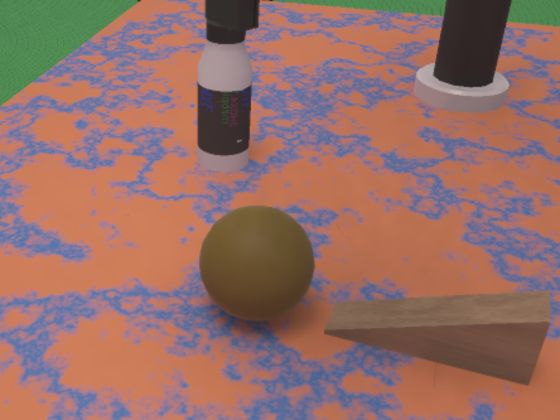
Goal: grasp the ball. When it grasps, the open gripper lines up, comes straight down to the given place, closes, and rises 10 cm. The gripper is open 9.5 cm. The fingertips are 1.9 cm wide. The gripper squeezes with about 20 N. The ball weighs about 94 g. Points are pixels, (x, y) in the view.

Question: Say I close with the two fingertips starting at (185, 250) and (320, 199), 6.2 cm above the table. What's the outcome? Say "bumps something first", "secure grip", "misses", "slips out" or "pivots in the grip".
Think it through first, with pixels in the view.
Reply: Way in: clear.
The fingers overlap it by 0.5 cm from their tips.
They meet a corner or a slope.
That's too steep for friction to hold.
Answer: slips out
